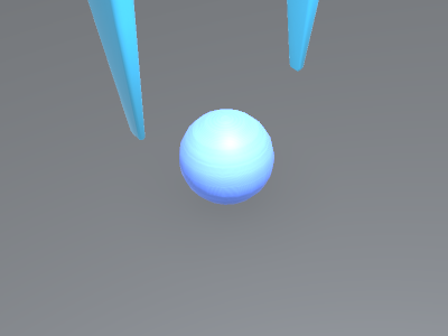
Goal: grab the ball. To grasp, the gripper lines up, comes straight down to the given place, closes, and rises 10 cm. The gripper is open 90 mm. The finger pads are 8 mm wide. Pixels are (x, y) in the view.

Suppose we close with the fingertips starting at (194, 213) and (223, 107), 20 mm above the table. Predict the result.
It's held firmly, and lifts cleanly.
